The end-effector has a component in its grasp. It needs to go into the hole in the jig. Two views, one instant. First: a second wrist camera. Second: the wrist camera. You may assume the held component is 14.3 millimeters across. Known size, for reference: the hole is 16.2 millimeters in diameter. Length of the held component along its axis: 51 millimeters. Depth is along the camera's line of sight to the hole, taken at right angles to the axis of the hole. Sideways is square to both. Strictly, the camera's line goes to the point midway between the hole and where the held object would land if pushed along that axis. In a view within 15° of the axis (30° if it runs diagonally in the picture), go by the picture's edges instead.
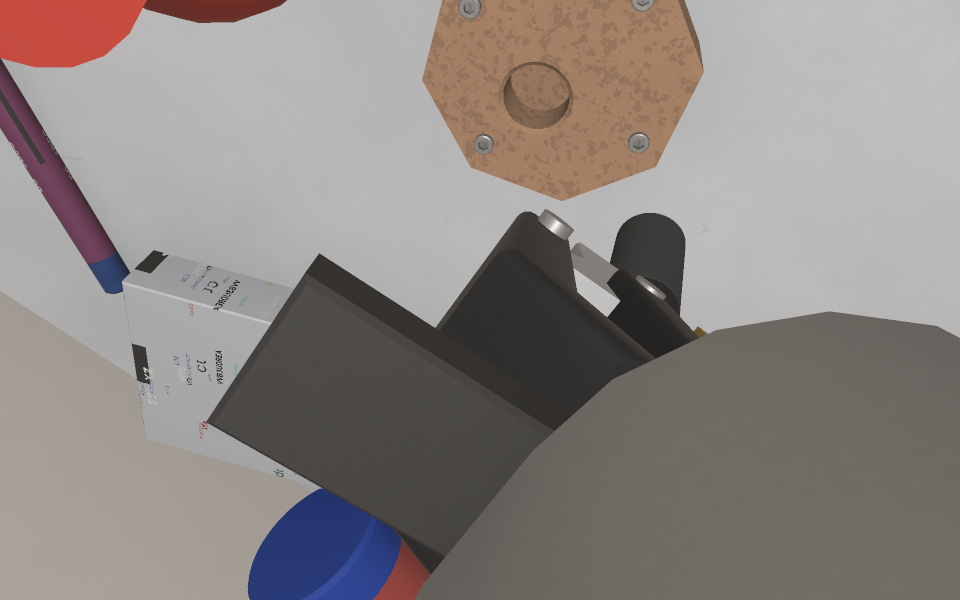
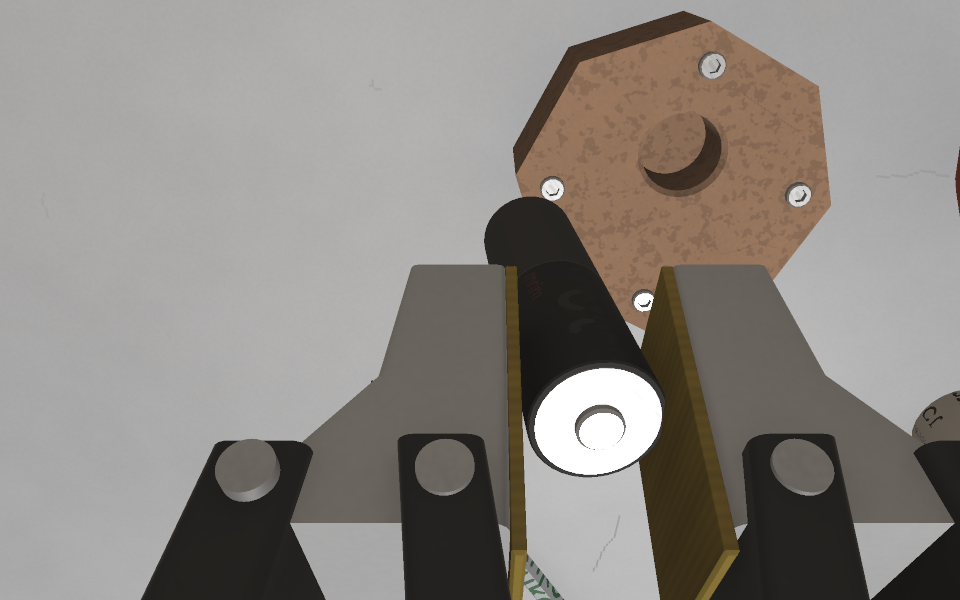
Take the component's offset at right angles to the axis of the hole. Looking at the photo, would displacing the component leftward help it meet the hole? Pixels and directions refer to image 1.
Yes
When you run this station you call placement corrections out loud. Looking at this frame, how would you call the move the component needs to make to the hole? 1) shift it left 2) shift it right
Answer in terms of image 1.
1
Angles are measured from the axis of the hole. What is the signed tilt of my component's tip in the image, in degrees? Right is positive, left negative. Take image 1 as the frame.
5°
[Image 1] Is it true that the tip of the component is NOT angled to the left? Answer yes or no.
yes
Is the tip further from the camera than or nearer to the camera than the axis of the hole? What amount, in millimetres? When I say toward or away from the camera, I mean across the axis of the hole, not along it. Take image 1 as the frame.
further, 13.1 mm
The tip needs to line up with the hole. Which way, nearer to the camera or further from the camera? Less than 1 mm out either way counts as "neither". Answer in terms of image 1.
nearer
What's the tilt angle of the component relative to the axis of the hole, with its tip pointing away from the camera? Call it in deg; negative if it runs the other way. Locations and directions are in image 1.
3
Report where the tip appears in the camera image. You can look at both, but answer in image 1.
(650, 242)
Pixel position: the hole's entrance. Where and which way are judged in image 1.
(535, 99)
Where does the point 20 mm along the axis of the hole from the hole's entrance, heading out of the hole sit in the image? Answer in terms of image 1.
(523, 133)
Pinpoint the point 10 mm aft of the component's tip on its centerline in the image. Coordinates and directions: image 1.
(646, 266)
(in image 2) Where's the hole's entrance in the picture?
(682, 153)
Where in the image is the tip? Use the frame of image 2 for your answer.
(528, 238)
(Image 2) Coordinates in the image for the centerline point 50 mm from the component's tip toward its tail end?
(598, 423)
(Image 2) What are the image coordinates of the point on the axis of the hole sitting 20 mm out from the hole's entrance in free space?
(709, 183)
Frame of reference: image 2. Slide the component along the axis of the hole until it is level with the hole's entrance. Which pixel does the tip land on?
(520, 173)
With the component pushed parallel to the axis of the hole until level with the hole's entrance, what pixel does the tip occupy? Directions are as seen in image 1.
(651, 166)
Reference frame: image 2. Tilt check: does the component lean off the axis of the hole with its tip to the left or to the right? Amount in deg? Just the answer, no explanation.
left, 5 deg
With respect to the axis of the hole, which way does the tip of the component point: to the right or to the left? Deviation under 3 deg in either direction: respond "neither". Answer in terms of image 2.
left
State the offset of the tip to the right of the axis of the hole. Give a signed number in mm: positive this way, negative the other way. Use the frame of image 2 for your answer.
-30.9
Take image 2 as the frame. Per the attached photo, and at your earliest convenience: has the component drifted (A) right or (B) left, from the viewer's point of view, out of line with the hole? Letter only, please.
B
